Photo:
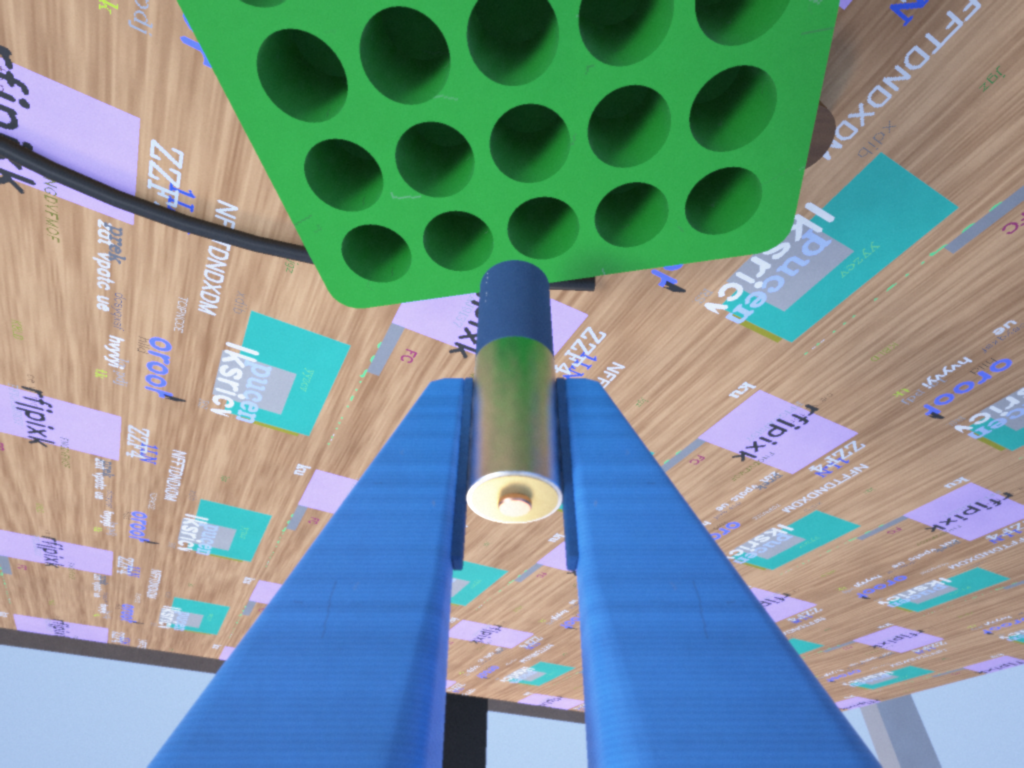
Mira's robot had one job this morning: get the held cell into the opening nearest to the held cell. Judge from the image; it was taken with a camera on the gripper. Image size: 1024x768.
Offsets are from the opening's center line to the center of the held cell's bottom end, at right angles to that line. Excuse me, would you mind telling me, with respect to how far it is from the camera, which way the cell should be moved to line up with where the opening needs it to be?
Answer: Nearer the camera
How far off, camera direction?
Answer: 1 mm too far from the camera.
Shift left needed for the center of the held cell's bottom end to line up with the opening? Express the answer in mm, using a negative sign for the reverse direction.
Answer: -7
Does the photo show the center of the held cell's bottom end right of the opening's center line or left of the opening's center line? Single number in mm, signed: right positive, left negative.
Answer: -7
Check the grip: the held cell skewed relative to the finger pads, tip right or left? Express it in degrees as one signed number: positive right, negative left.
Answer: 0
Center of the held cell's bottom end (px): (514, 287)
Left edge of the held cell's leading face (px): (480, 288)
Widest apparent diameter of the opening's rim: 72 px
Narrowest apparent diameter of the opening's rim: 62 px
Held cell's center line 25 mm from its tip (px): (514, 376)
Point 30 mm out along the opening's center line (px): (548, 316)
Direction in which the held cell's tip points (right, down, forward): [0.00, -0.73, 0.68]
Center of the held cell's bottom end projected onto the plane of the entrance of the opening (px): (514, 235)
